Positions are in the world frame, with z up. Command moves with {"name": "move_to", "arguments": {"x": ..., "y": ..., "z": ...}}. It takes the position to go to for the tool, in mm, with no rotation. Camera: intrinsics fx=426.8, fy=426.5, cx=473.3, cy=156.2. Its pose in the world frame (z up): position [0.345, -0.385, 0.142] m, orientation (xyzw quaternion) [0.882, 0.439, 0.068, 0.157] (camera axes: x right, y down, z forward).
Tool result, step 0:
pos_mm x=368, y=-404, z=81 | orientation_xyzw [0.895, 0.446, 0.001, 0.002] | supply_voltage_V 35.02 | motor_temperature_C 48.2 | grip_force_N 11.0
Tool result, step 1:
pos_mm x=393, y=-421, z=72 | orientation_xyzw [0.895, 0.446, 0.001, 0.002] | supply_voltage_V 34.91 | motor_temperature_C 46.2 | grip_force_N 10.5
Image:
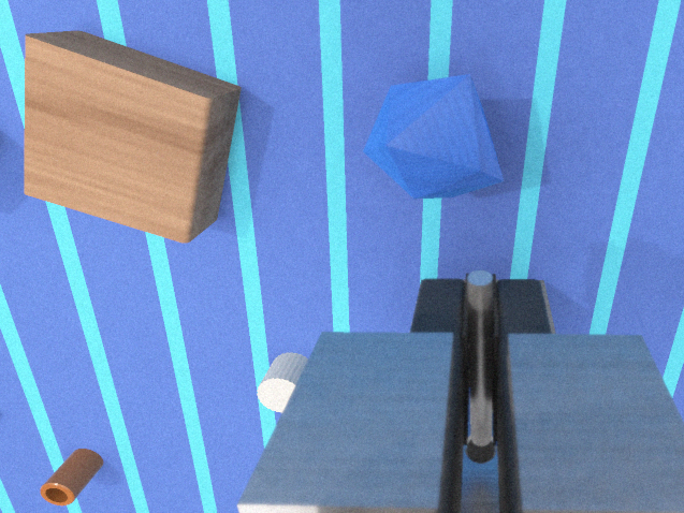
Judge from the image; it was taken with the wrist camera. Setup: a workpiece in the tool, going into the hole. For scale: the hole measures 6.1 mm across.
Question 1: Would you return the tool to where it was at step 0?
{"name": "move_to", "arguments": {"x": 368, "y": -404, "z": 81}}

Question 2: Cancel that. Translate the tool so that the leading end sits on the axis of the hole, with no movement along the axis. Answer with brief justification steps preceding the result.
Now at x=393, y=-421, z=72
Move by x=0, y=0, z=-3
x: 393 + 0 = 393
y: -421 + 0 = -421
z: 72 - 3 = 69
Answer: {"name": "move_to", "arguments": {"x": 393, "y": -421, "z": 69}}

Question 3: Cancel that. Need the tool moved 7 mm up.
{"name": "move_to", "arguments": {"x": 393, "y": -421, "z": 79}}
